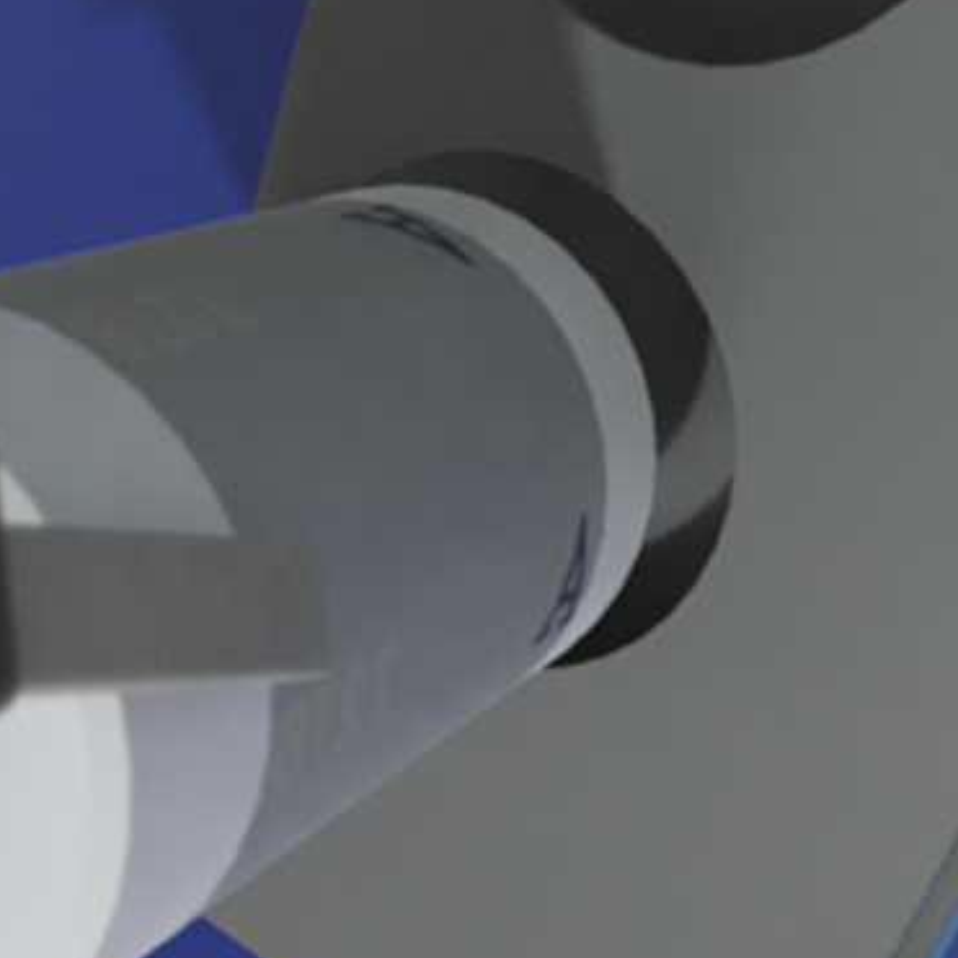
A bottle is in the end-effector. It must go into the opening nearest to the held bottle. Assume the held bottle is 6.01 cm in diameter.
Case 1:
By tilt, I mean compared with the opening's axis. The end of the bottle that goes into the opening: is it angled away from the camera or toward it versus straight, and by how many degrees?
Away from the camera, 10.3°
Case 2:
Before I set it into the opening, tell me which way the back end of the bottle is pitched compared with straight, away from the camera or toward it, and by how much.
Toward the camera by 10.3°
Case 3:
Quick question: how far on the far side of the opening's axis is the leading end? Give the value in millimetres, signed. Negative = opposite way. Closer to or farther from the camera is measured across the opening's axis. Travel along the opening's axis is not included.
+4.8
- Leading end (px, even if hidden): [413, 443]
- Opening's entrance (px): [489, 419]
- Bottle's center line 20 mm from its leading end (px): [339, 477]
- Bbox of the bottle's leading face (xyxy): [206, 202, 643, 672]
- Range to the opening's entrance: 28.1 cm
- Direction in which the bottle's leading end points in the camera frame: [0.51, -0.28, 0.81]
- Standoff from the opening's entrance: 9.2 mm
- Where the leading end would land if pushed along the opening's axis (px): [455, 423]
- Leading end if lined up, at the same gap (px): [448, 439]
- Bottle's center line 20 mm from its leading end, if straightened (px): [315, 490]
